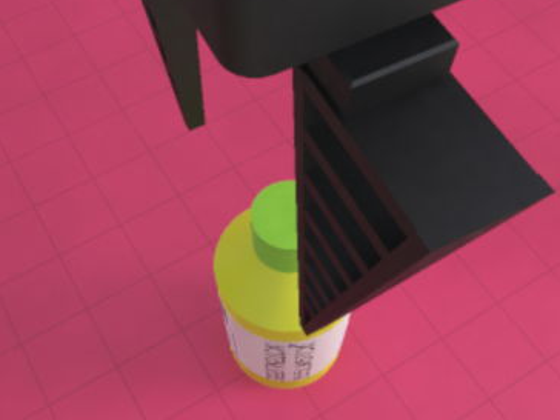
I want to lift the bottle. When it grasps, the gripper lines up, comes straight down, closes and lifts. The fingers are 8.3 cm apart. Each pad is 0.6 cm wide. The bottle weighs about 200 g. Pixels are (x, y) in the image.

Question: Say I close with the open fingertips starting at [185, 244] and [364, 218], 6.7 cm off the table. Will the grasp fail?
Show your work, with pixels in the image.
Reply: Way in: clear.
The fingers overlap it by 2.8 cm from their tips.
They meet a corner or a slope.
That's too steep for friction to hold.
Answer: Yes.
